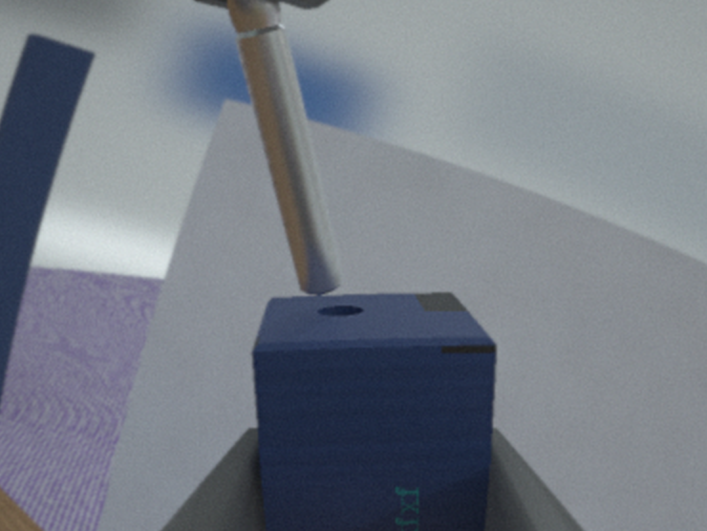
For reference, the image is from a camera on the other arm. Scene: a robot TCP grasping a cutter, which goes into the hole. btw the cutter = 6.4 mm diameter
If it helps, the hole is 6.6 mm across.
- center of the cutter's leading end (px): (322, 286)
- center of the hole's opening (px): (340, 310)
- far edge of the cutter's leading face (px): (321, 279)
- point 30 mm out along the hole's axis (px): (336, 97)
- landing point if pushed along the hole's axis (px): (323, 307)
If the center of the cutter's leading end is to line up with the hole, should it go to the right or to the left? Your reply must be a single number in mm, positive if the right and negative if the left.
2.5
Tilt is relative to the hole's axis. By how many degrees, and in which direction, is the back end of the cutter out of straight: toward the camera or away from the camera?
14°, toward the camera
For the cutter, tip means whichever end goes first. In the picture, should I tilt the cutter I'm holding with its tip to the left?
Yes
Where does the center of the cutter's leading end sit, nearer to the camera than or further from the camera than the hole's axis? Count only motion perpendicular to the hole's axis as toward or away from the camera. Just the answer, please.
further
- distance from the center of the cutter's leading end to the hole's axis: 3.3 mm
